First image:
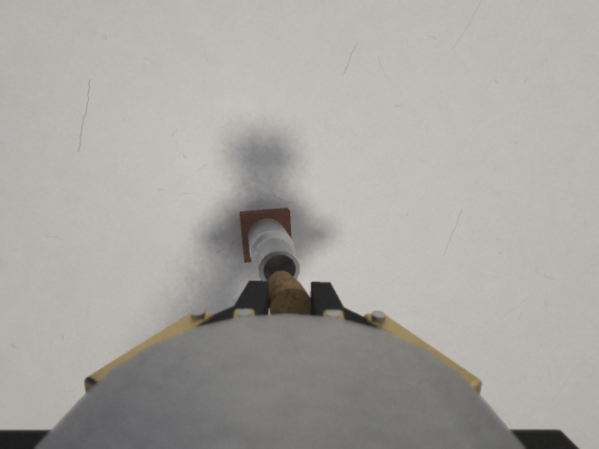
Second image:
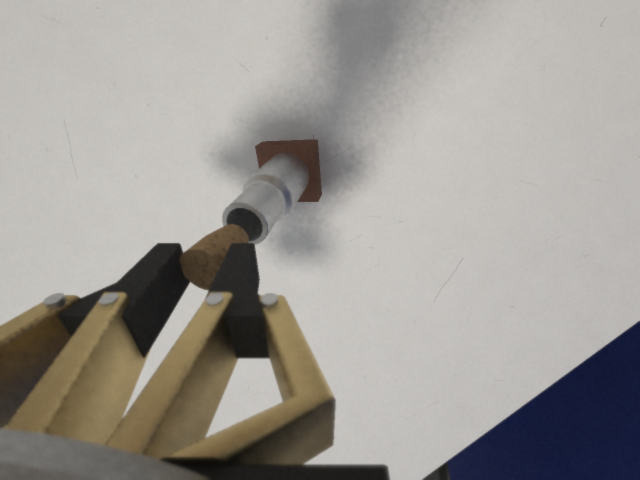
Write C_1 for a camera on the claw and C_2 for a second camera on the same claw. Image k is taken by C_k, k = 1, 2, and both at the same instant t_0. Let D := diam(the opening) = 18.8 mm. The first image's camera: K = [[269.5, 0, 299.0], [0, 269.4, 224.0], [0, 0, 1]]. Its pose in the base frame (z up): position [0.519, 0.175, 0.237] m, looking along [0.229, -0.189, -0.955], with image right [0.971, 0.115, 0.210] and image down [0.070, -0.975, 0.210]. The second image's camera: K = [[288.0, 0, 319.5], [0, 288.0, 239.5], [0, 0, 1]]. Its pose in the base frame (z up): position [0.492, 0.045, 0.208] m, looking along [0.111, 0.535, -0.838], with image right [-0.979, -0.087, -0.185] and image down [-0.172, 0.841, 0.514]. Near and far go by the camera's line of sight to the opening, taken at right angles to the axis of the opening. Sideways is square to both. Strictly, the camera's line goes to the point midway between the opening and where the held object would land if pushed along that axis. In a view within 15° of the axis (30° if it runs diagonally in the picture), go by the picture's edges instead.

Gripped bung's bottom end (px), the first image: (280, 282)
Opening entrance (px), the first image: (279, 270)
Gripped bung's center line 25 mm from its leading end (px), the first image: (290, 307)
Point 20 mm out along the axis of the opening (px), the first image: (285, 284)
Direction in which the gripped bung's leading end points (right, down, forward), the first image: [-0.25, -0.23, 0.94]
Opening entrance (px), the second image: (244, 225)
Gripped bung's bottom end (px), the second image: (234, 237)
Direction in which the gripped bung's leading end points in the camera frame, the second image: [0.22, -0.49, 0.84]
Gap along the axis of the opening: 14 mm
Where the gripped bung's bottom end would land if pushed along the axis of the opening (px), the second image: (247, 223)
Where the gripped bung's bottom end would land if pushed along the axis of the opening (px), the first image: (277, 272)
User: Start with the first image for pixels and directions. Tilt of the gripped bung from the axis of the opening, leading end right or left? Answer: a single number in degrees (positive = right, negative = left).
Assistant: -2
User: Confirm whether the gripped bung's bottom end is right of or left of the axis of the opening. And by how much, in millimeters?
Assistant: Left, 2 mm
